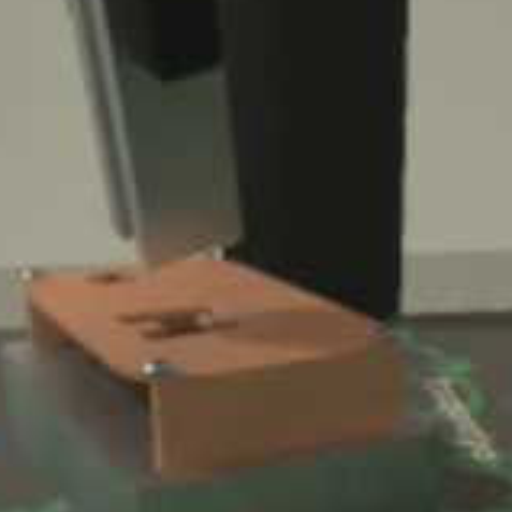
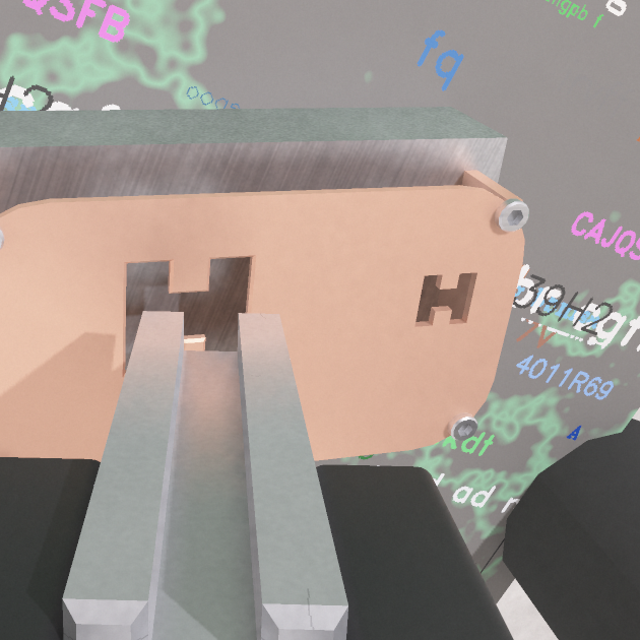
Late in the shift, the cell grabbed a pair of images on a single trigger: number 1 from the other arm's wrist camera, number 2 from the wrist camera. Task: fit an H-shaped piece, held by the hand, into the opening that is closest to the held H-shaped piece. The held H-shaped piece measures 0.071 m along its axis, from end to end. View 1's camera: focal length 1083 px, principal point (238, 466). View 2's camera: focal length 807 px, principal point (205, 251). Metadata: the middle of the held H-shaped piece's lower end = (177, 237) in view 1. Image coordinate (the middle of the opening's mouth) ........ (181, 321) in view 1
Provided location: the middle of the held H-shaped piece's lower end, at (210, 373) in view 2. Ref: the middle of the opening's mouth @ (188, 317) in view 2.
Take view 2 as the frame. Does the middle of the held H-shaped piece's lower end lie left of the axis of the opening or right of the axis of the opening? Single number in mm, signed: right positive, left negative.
-0.2
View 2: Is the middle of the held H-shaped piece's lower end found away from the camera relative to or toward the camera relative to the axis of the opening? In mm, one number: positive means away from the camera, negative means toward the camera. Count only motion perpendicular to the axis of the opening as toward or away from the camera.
-0.3
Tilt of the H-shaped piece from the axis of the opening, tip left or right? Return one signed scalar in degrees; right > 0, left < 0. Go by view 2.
8.9
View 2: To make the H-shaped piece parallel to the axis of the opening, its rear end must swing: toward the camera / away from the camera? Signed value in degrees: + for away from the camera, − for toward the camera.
15.7
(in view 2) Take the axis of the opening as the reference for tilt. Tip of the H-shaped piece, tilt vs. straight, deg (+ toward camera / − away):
-15.7°
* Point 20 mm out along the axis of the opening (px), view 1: (177, 230)
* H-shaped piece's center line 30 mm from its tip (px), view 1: (155, 101)
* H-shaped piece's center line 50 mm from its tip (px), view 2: (206, 563)
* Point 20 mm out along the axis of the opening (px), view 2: (213, 379)
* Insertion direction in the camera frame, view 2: [-0.22, -0.43, 0.88]
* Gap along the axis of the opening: 18.4 mm
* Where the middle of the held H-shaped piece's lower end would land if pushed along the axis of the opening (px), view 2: (186, 316)
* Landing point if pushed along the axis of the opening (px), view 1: (181, 321)
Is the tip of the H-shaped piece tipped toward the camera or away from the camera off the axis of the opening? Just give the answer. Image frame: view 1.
Away
